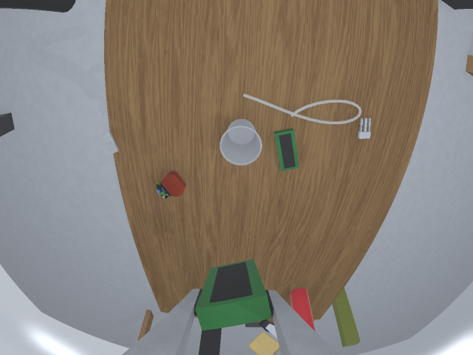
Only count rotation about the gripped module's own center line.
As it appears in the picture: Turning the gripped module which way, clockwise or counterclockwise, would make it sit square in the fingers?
clockwise
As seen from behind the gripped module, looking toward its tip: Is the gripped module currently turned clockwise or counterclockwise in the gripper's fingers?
counterclockwise
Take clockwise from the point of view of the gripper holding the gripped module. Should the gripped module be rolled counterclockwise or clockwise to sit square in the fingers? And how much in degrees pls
13° clockwise
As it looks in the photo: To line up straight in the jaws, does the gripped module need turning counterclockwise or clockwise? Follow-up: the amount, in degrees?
13° clockwise
